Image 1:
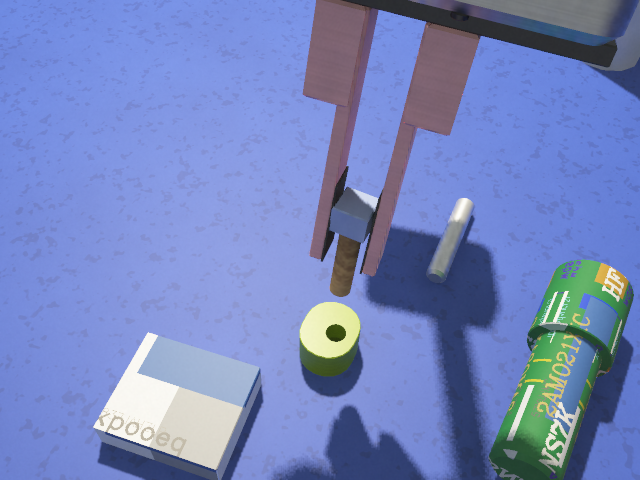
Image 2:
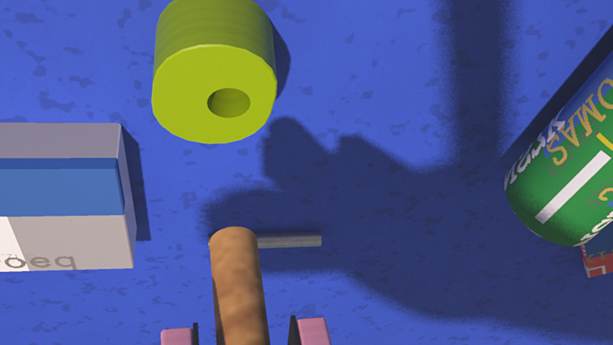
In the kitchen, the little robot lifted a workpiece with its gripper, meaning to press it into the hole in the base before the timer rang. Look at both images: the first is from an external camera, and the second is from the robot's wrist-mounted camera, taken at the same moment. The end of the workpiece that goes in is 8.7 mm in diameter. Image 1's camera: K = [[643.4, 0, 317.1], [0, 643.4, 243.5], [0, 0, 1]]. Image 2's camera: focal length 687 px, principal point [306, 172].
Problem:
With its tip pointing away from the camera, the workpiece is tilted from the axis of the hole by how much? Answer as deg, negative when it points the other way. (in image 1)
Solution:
-5

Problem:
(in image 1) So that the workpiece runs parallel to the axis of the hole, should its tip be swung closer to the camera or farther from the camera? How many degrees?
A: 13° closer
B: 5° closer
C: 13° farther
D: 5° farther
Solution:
D

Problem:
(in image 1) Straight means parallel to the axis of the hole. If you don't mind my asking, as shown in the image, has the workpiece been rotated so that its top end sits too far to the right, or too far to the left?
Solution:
Its top end sits 4° too far to the right.

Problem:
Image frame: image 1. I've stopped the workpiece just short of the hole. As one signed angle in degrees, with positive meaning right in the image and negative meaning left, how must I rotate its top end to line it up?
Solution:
-4°
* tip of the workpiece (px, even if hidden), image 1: [339, 290]
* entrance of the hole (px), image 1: [335, 332]
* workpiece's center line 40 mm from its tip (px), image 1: [353, 220]
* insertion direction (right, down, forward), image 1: [-0.03, 0.63, 0.78]
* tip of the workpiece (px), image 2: [232, 237]
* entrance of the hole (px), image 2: [228, 103]
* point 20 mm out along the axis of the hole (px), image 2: [231, 177]
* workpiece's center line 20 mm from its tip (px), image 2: [242, 333]
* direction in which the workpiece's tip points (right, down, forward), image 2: [-0.15, -0.73, 0.67]
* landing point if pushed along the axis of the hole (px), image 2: [228, 103]
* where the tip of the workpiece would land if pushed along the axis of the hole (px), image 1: [335, 333]

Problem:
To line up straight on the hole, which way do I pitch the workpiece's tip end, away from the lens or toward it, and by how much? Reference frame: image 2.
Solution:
Toward the lens, 5°

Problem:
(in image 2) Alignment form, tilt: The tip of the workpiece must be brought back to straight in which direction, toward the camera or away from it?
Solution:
The tip must be brought back 5° toward the camera.
